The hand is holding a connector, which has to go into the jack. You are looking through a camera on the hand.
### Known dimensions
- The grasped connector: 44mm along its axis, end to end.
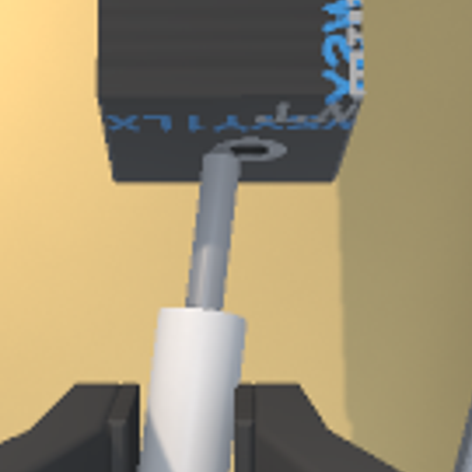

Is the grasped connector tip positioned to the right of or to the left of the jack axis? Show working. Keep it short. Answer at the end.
Tip at [222, 153], jack at [249, 150]
Gap along the axis ≈ 0.3 mm
Pushed straight in, it lands at [222, 150]
Its miss has a component of 26.4 px to the left
Scale that way ≈ 9.21 px/mm
Offset = 26.4 / 9.21 = 2.9 mm
Answer: left
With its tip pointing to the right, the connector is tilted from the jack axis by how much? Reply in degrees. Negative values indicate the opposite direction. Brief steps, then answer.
Tip at [222, 153]
30 mm back along its center line: [189, 429]
If it were straight, that would be at [226, 430]
The difference has a component of 37.5 px to the left
At about 9.63 px/mm, that's 37.5 / 9.63 = 3.9 mm
Its tail end leans asin(3.9 / 30) = 7° that way, so its tip points to the right
Answer: +7
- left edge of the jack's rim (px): [228, 150]
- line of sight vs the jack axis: 72°
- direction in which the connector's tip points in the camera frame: [0.11, -0.97, 0.21]
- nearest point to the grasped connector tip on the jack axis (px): [249, 153]
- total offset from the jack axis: 2.9 mm
